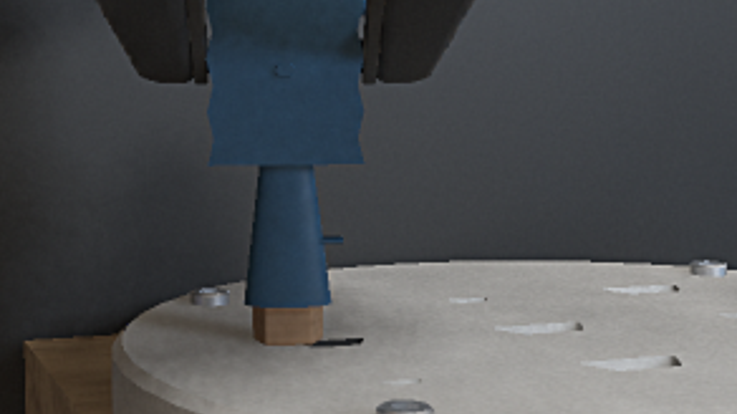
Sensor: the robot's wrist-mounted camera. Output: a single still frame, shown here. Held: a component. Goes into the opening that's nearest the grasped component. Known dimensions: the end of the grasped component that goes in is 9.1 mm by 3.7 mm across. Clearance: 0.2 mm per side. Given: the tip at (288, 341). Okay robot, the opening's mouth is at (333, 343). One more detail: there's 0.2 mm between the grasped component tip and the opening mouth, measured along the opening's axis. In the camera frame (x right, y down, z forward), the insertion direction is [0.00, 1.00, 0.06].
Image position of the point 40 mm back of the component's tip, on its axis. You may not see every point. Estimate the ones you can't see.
(284, 29)
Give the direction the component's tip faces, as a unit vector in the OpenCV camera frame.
[0.01, 0.99, 0.11]
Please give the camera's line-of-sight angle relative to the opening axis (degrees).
78 deg
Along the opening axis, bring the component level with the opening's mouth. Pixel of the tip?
(288, 343)
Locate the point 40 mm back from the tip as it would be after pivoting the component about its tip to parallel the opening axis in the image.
(288, 29)
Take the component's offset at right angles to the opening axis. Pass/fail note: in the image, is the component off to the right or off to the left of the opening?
Off to the left
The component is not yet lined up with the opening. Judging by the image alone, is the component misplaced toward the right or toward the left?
Toward the left
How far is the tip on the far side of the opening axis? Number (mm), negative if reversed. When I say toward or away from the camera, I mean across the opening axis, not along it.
0
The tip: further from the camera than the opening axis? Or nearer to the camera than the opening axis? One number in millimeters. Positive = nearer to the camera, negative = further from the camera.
0
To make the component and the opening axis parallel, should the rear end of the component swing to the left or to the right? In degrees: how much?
Right, 1 deg
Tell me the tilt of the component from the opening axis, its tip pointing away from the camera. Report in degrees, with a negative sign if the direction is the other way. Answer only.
3
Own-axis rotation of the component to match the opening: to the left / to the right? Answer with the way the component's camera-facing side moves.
Right
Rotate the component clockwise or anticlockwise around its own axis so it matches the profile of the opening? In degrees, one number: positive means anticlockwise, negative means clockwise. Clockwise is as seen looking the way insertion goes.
19
